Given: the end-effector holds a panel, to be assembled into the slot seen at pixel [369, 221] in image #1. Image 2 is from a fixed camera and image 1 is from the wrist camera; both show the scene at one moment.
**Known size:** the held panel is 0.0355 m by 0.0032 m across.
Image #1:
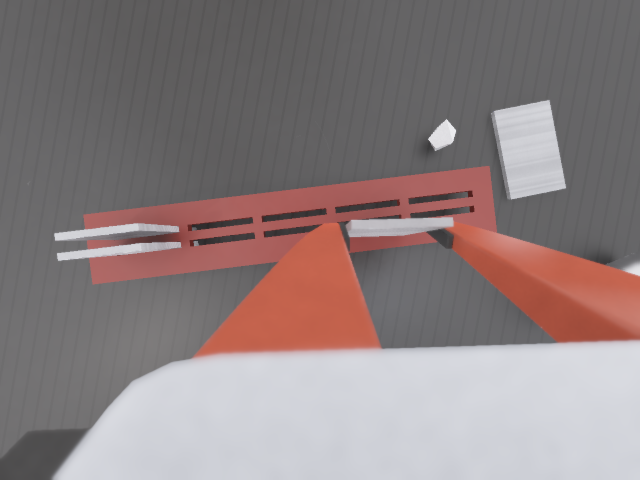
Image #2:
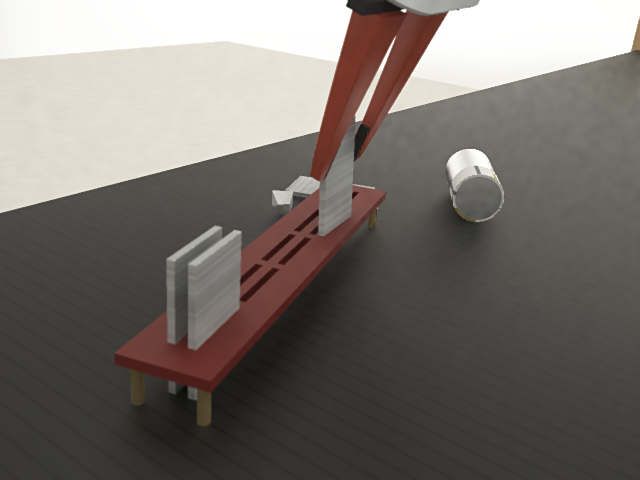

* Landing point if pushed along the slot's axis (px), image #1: (370, 233)
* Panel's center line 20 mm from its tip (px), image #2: (336, 189)
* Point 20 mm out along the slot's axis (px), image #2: (326, 188)
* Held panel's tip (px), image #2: (335, 225)
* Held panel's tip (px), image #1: (370, 233)
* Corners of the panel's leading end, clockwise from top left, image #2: (318, 235), (345, 215), (351, 216), (323, 236)

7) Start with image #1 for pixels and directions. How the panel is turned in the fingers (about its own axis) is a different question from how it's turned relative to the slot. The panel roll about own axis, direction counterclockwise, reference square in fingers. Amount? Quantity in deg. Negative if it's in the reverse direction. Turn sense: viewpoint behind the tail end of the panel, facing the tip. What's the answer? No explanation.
0

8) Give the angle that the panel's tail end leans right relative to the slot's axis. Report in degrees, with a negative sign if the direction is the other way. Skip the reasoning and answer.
0
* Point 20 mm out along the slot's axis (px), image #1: (377, 219)
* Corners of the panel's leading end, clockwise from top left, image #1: (338, 231), (402, 229), (402, 235), (338, 237)

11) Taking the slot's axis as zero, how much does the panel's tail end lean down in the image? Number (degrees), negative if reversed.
-3

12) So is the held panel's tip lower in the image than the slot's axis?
Yes

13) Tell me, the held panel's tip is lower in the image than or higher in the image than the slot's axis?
Lower
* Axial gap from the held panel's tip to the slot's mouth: 0.3 mm
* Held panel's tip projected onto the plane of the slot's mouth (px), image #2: (335, 225)
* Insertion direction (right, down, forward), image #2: [-0.07, 0.92, 0.39]

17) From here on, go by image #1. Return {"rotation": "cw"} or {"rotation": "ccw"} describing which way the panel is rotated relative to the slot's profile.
{"rotation": "cw"}

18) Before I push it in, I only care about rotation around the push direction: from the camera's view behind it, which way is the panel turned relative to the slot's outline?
Clockwise
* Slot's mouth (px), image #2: (323, 223)
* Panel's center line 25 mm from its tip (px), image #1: (381, 230)

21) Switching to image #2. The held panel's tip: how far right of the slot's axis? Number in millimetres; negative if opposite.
6.3

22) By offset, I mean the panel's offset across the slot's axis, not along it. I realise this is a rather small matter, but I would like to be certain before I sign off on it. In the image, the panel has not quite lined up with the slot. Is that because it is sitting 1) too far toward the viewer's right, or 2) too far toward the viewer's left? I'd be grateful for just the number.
1
